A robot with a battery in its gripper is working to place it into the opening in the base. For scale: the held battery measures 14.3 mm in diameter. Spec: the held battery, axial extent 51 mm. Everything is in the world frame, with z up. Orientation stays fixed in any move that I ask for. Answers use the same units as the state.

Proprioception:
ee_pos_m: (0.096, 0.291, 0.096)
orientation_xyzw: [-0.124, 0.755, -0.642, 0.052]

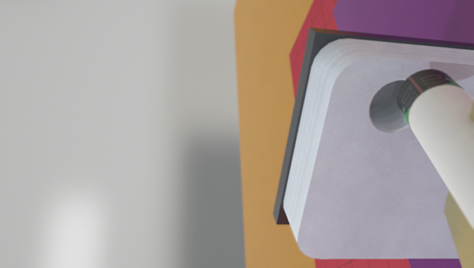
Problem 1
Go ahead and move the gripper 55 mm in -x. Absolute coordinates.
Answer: (0.041, 0.291, 0.096)

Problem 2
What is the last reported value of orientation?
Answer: [-0.124, 0.755, -0.642, 0.052]
